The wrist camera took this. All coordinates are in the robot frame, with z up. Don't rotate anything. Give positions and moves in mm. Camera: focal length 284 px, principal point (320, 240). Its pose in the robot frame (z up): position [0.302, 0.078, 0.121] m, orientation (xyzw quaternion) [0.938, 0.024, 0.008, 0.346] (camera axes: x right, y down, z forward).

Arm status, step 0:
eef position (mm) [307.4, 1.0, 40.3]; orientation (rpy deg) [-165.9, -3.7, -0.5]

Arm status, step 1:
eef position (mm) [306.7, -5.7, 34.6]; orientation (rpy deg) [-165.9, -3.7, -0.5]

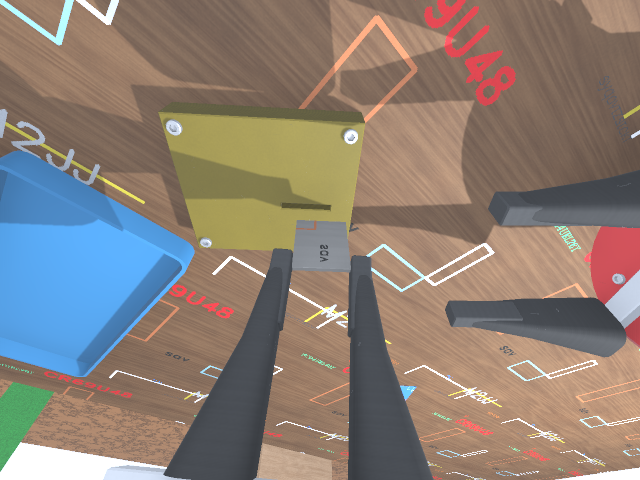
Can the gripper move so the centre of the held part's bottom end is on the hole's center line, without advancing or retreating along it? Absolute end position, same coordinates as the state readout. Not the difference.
[298.6, -3.1, 34.6]

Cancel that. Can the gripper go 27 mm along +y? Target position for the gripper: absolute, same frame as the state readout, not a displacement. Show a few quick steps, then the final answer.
Now at [306.7, -5.7, 34.6]
Move by [0.0, 27.0, 0.0]
x: 306.7 + 0.0 = 306.7
y: -5.7 + 27.0 = 21.3
z: 34.6 + 0.0 = 34.6
Final answer: [306.7, 21.3, 34.6]

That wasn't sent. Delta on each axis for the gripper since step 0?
[-0.7, -6.7, -5.7]
